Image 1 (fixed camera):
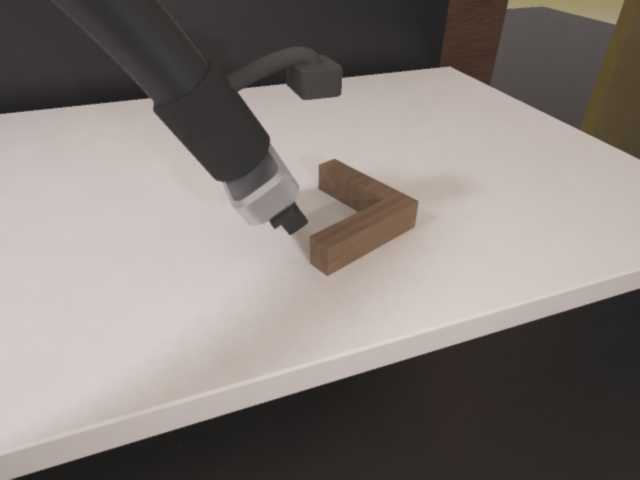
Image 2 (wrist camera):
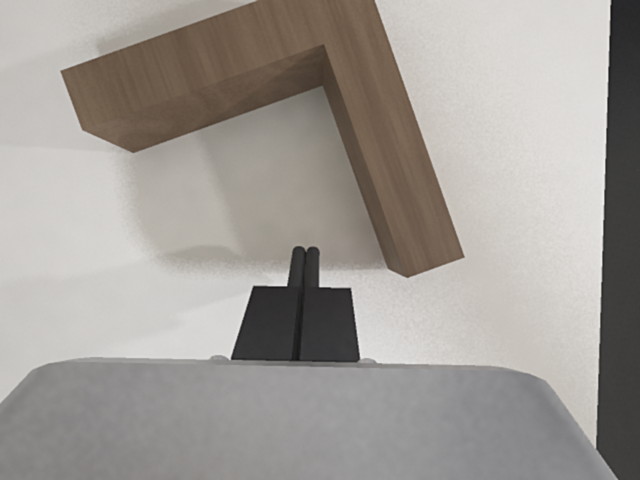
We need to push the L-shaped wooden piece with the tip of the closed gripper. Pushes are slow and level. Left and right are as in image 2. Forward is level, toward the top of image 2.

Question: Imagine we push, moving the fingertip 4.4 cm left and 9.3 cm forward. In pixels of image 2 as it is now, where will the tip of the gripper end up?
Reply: (207, 59)

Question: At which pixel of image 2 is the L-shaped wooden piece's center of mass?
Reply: (300, 110)

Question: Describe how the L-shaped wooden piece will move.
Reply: It slides, and turns clockwise by about 15° (seen from above).

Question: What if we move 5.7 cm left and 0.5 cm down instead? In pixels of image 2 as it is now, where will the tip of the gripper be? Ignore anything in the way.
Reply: (186, 264)
